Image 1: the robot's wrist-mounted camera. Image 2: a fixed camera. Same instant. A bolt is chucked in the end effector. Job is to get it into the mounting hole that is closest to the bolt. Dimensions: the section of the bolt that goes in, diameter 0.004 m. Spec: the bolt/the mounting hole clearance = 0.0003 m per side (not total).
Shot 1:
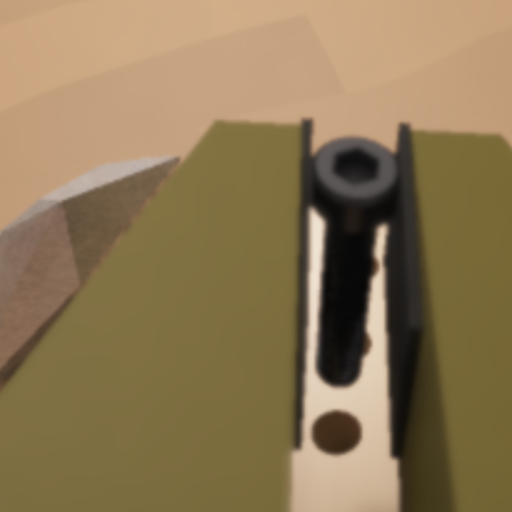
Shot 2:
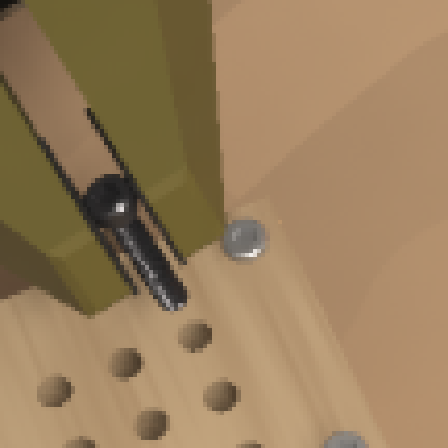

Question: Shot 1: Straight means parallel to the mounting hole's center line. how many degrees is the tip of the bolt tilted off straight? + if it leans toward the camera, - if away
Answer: -8°

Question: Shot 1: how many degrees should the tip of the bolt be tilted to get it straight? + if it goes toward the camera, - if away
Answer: +8°

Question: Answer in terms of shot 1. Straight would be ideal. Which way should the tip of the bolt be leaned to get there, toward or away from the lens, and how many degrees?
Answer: Toward the lens, 8°

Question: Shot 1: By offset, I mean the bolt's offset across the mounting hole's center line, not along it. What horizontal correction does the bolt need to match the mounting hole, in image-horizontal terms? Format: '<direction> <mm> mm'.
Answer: left 1.3 mm

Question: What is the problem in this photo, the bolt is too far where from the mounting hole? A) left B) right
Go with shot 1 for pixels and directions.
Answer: B

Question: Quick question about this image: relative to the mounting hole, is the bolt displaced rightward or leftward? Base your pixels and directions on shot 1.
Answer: It's displaced rightward.

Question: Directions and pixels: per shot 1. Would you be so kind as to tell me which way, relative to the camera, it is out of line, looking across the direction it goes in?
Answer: Toward the camera

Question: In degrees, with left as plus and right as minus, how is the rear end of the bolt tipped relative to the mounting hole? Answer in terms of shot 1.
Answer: -9°

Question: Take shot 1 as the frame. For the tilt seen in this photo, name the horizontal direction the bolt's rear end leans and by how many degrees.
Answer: Right, 9°

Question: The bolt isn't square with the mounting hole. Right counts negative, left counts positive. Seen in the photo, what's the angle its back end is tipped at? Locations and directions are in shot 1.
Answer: -9°
